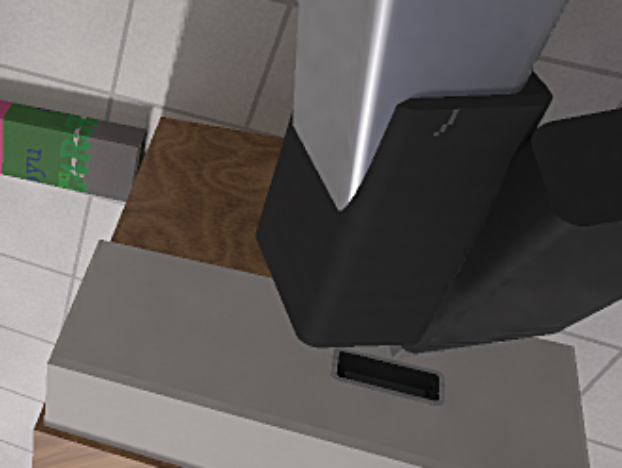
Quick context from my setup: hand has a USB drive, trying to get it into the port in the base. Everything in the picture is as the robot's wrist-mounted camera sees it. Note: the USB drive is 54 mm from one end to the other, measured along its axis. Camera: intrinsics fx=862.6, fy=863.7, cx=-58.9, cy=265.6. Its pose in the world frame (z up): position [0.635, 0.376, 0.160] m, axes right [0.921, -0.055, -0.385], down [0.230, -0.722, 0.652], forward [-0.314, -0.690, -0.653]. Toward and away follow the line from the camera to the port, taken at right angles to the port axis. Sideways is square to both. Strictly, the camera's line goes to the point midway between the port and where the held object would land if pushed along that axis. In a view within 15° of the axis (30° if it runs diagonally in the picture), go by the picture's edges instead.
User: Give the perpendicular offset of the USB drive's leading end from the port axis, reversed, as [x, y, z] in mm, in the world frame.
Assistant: [-2.8, 0.0, -2.1]
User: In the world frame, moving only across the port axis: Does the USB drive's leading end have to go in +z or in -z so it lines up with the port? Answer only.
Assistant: -z
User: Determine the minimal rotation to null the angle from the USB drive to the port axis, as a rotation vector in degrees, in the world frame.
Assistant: [-31, 0, -1]
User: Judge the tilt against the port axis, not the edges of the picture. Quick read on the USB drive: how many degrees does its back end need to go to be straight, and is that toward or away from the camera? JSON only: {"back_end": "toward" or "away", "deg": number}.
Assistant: {"back_end": "away", "deg": 31}
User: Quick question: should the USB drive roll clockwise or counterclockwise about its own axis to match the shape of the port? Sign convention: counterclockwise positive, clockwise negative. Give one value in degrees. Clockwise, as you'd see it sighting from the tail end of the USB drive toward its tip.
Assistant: -24
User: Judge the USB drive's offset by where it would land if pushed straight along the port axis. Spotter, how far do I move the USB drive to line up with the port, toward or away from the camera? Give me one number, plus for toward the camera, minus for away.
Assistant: -1 mm
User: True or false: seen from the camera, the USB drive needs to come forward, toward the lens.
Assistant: False
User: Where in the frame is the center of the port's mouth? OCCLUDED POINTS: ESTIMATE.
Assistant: (387, 375)
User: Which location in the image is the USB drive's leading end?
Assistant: (440, 333)
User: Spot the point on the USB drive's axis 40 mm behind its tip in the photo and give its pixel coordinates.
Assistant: (583, 225)
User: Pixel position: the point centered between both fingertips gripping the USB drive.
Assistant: (503, 278)
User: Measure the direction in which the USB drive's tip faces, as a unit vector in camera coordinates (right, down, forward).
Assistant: [0.26, 0.28, 0.92]
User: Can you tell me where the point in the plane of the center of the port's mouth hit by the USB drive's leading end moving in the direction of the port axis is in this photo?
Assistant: (409, 393)
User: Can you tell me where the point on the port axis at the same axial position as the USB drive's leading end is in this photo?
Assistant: (416, 315)
